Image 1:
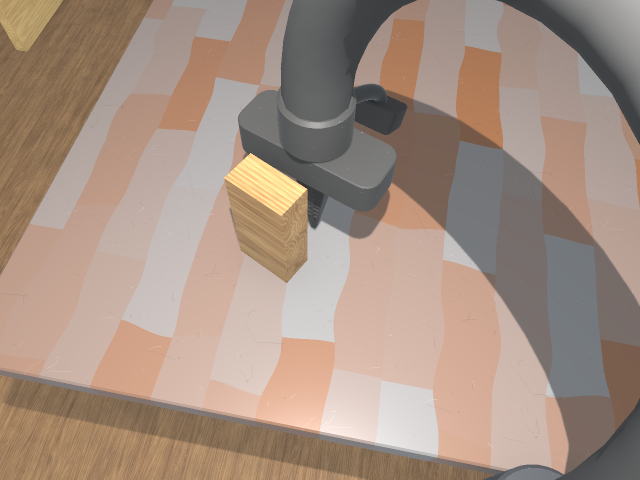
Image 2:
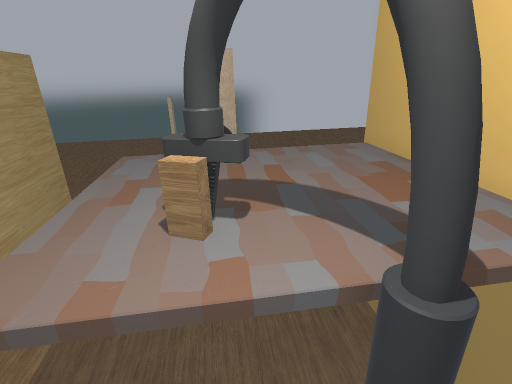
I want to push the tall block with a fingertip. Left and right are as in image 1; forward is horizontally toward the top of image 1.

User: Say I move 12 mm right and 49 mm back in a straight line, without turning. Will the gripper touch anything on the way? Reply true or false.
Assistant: true
